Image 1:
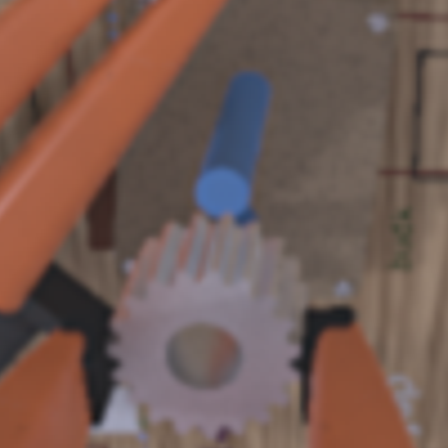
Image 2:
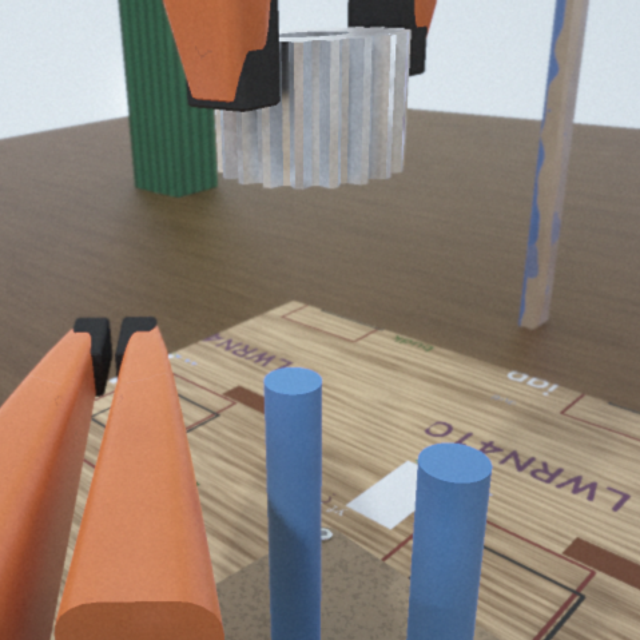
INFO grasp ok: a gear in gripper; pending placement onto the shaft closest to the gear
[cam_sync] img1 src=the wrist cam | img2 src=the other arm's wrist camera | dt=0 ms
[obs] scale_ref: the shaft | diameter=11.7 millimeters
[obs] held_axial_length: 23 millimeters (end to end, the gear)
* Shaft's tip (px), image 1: [222, 193]
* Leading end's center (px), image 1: [217, 294]
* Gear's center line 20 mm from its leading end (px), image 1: [205, 349]
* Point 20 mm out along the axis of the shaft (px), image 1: [212, 232]
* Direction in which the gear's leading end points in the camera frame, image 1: [0.00, -0.49, 0.87]
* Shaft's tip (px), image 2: [292, 380]
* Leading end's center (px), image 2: [310, 166]
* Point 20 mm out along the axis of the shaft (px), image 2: [291, 287]
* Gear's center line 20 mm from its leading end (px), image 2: [309, 50]
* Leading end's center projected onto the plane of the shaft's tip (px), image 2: [310, 377]
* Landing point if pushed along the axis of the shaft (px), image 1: [238, 201]
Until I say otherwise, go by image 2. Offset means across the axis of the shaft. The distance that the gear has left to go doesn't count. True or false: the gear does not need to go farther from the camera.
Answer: True
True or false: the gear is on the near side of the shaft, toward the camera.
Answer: False
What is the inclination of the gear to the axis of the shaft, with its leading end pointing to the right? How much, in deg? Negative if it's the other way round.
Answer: 0.0
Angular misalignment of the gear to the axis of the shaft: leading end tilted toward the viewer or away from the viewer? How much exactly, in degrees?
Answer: 0.0°
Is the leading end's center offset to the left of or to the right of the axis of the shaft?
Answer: Right
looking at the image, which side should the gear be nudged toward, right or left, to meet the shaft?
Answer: left
